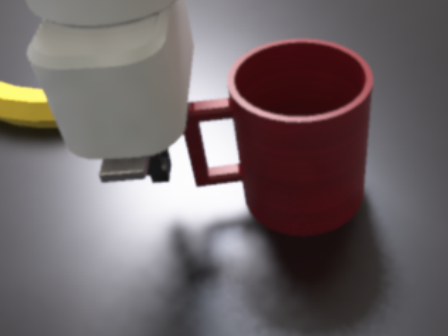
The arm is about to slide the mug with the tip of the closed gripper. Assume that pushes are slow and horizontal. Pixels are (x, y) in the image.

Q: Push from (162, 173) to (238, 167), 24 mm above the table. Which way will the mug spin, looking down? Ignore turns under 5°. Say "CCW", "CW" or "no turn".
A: no turn
